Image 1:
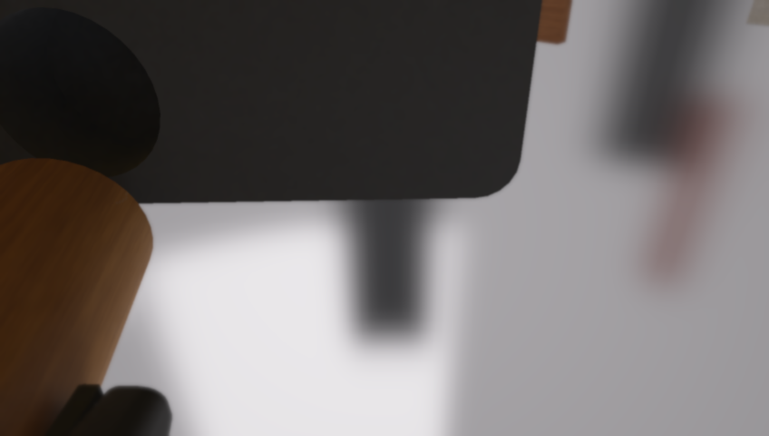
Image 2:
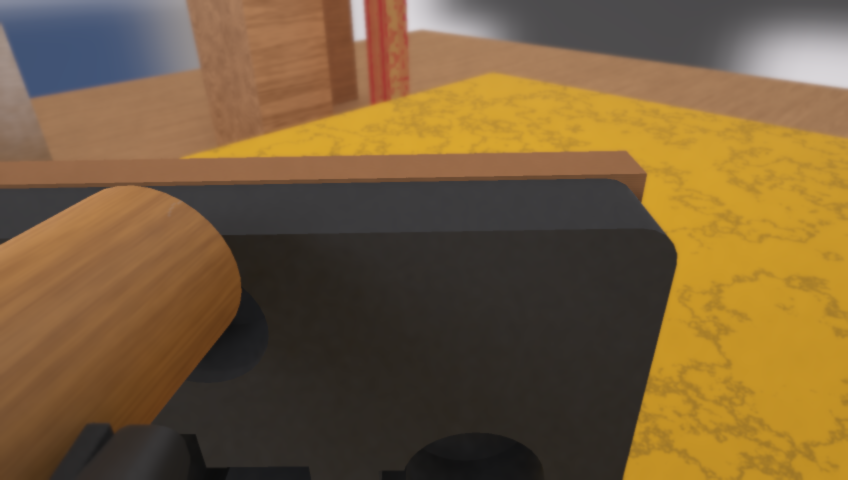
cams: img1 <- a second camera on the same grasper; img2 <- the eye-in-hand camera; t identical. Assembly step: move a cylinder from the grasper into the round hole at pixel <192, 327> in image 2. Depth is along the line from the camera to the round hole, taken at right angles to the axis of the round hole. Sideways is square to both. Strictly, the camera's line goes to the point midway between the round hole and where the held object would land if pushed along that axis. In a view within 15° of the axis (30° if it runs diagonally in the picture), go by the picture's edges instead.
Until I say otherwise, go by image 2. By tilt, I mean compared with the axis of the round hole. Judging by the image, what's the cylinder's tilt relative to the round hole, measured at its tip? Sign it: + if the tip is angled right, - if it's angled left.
9°
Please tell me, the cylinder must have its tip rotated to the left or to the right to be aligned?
To the left.
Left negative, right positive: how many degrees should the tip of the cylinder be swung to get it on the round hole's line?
-9°
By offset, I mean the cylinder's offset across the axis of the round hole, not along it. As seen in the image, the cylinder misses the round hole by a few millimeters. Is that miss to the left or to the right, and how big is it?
To the left, 9 mm
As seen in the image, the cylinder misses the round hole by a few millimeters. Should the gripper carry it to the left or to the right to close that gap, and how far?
To the right, 9 mm
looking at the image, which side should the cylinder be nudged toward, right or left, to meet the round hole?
right
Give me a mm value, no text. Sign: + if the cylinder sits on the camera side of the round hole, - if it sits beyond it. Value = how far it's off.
16
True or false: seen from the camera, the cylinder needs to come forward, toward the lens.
False
